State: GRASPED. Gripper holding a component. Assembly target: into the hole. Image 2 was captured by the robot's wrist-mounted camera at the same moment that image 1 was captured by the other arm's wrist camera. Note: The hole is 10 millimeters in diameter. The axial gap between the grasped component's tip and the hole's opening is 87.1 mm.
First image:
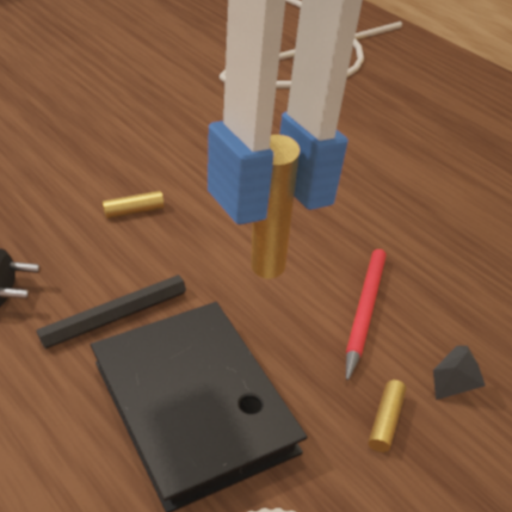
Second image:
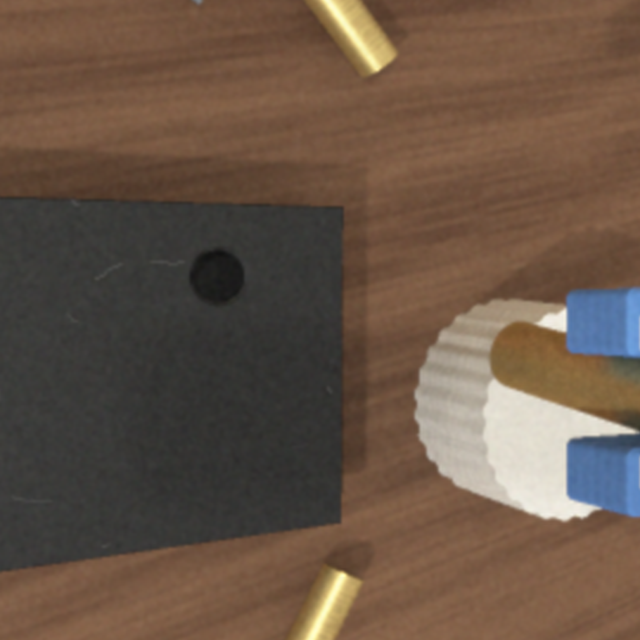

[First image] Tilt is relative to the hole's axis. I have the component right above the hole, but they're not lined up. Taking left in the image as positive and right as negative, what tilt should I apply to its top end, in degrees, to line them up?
-2°
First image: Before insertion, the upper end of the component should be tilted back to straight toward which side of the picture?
Right
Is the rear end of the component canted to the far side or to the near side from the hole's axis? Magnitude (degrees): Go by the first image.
6° to the near side
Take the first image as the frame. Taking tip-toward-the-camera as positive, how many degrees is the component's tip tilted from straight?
-6 degrees
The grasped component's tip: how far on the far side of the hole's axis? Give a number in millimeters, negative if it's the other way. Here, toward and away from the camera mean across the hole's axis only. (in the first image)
-14.0
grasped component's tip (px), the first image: [268, 265]
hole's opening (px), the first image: [250, 403]
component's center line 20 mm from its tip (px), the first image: [272, 205]
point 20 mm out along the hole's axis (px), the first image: [253, 375]
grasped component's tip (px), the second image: [517, 354]
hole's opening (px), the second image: [220, 276]
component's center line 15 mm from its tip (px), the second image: [585, 375]
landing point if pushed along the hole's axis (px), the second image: [281, 312]
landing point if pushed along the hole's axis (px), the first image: [248, 431]
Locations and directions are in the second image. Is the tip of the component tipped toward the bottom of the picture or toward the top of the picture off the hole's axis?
up
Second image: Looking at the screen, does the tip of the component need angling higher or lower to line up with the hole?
Lower
